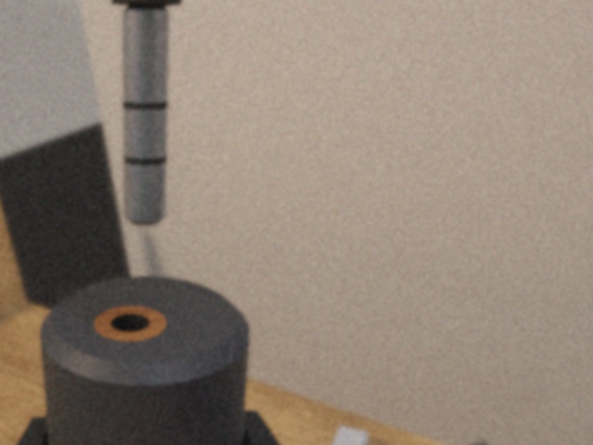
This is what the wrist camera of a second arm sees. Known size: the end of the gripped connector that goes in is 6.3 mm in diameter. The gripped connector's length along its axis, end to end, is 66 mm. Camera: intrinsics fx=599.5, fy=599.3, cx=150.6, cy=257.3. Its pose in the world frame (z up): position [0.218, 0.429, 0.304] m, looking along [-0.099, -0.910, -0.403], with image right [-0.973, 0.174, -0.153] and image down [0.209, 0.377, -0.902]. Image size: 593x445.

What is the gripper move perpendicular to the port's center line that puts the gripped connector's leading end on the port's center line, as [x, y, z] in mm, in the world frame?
[1.3, -8.6, 0.2]
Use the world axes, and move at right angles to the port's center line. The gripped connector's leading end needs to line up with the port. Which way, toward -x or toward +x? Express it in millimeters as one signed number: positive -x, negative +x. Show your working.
Move to the right ≈ -2.6 mm, along [-0.98, 0.15, -0.15]
Move away from the viewer ≈ 8.3 mm, along [-0.15, -0.99, -0.02]
x: -2.6 × -0.98 + 8.3 × -0.15 = 1.3 mm
So: -1.3
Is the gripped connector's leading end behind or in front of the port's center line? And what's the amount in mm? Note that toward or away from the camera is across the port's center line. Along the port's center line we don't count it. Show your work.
Tip at [144, 222], port at [130, 322]
Gap along the axis ≈ 21.5 mm
Pushed straight in, it lands at [145, 347]
Its miss has a component of 24.7 px toward the viewer
Scale that way ≈ 2.97 px/mm
Offset = 24.7 / 2.97 = 8.3 mm
So: 8.3 mm in front
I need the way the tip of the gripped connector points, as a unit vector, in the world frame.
[0.18, 0.07, -0.98]
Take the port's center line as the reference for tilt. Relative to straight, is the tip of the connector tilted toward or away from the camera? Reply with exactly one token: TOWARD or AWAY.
TOWARD
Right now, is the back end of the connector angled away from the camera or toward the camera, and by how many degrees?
Away from the camera, 4 degrees
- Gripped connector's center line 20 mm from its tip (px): [145, 82]
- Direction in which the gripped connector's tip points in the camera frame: [-0.01, 0.95, 0.32]
